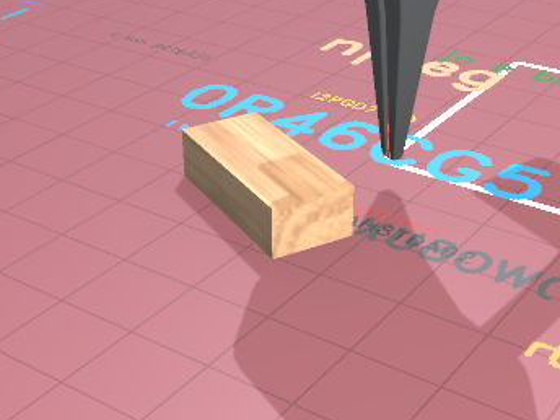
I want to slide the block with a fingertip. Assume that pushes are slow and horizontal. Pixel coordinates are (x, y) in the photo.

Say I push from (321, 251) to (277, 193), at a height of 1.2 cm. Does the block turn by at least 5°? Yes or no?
No
